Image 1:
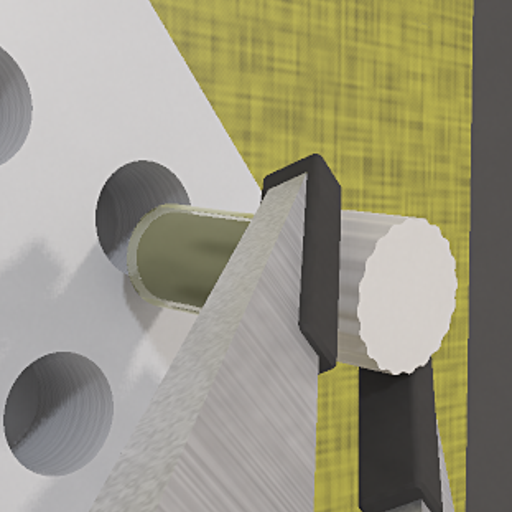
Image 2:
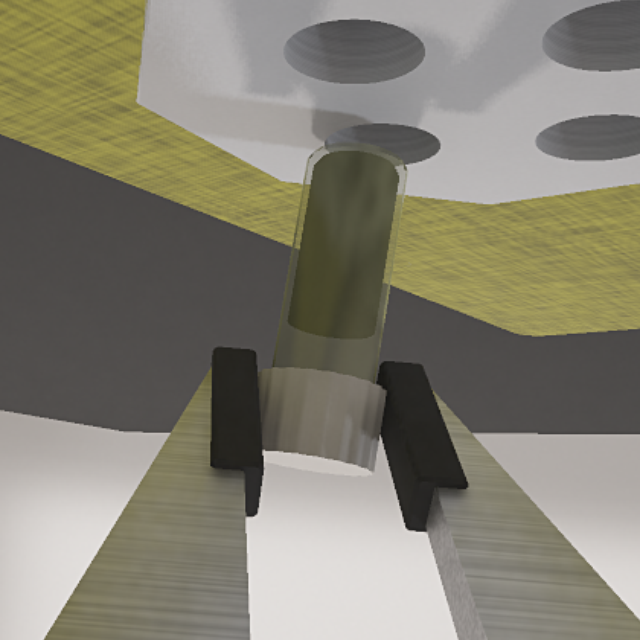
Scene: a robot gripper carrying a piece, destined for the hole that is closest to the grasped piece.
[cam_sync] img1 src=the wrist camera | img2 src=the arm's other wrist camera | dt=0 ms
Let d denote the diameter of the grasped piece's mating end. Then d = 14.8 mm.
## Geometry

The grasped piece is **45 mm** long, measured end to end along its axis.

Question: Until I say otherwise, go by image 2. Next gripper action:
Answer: Swing the piece's back end 5° to the right and 3° further from the camera, pivoting on its tip. Shift the piece 3.3 mm to the right and 3.8 mm further from the camera. Then slide it straight in.
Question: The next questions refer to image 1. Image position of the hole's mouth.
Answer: (145, 219)
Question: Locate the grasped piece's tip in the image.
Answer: (164, 255)
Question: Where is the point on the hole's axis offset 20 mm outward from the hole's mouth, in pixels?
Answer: (235, 219)
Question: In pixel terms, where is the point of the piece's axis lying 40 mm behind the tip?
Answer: (376, 291)
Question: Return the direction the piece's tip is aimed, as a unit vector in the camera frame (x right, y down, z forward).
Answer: [-0.75, -0.14, 0.65]
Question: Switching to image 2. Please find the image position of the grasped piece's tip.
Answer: (357, 162)
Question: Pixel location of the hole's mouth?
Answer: (381, 146)
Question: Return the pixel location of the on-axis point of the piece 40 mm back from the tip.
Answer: (314, 427)
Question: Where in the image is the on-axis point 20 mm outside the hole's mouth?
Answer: (372, 276)
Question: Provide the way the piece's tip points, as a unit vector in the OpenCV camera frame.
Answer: [0.17, -0.98, 0.11]
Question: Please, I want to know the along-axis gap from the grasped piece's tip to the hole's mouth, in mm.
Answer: 3.9 mm
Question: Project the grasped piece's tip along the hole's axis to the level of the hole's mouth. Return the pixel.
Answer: (359, 136)
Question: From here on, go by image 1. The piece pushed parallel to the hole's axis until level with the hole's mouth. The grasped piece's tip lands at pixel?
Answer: (148, 254)
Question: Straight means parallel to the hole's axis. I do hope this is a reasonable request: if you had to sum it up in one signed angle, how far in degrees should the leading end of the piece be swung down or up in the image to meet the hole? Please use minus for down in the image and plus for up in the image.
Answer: -5°
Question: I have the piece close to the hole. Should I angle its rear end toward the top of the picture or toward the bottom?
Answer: Top
